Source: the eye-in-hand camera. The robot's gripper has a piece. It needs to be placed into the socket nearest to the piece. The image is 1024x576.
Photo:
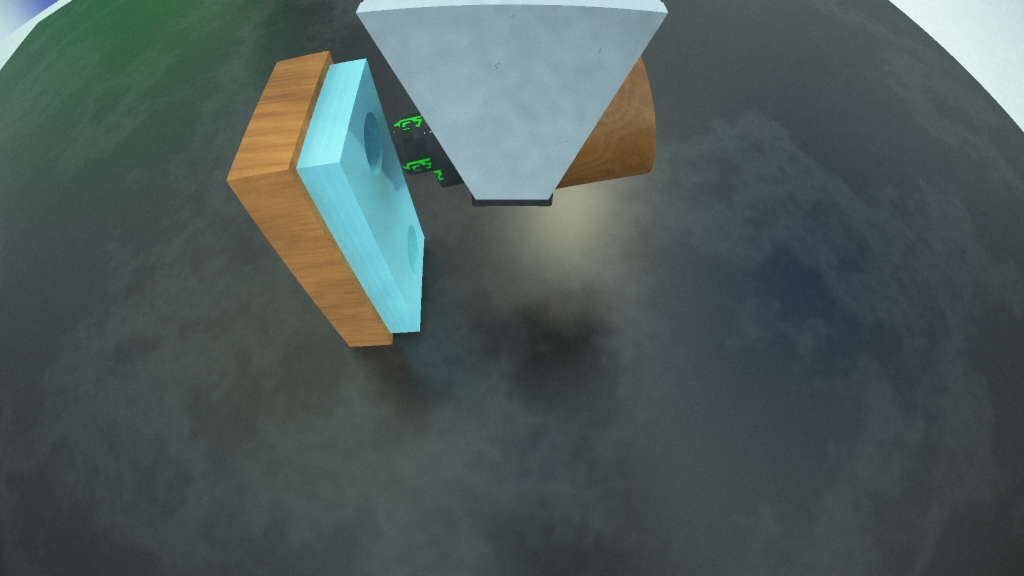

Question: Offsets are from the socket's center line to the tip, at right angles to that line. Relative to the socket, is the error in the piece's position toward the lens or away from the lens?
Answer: Away from the lens

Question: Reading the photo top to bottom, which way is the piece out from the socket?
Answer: Toward the bottom

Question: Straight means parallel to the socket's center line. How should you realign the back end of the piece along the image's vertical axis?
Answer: Tilt it down

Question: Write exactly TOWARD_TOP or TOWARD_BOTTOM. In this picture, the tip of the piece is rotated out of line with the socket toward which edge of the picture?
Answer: TOWARD_BOTTOM

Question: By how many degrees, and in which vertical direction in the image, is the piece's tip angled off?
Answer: 6° down
